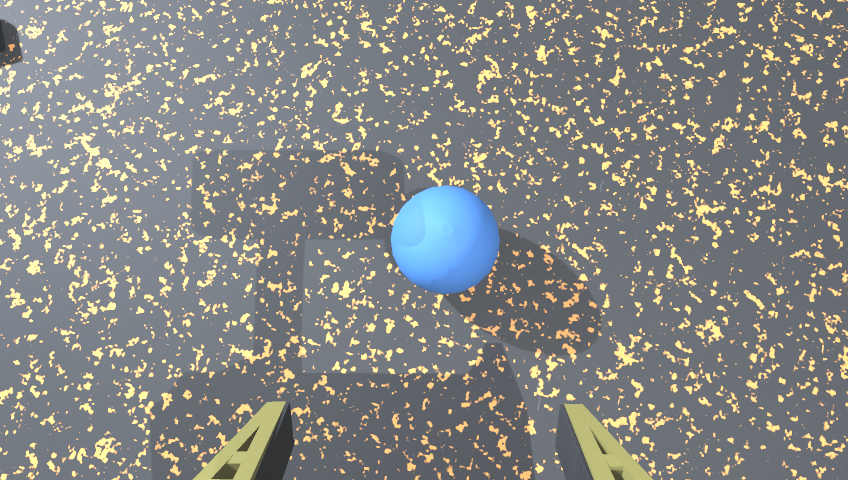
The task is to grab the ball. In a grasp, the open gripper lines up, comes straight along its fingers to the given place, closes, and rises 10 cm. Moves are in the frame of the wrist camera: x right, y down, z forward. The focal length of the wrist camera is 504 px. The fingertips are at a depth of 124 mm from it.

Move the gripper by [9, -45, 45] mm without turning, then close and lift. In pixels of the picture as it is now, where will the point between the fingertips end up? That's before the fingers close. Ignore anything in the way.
[450, 240]

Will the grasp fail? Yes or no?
No

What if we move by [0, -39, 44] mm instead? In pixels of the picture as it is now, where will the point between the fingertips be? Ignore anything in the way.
[424, 259]

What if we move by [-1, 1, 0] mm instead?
[420, 428]

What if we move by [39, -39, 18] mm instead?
[562, 260]

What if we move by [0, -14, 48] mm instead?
[424, 332]

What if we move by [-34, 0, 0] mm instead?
[284, 424]

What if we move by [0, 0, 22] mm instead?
[424, 396]

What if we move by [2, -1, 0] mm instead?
[430, 421]
